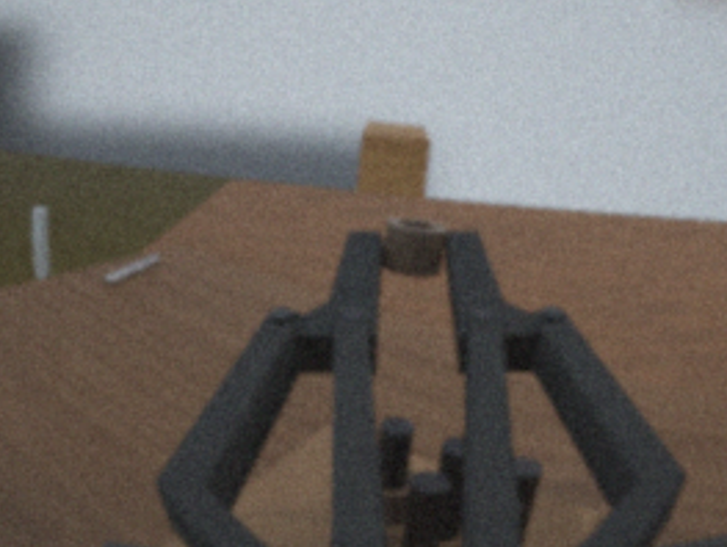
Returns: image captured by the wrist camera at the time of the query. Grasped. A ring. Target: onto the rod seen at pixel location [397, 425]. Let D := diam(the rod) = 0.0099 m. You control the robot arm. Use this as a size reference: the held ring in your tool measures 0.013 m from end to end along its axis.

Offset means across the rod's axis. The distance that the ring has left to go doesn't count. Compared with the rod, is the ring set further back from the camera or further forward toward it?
Further back

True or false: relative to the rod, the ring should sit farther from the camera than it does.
False

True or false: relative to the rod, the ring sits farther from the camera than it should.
True

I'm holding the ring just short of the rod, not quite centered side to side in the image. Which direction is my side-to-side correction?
Rightward.

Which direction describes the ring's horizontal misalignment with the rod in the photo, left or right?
Left
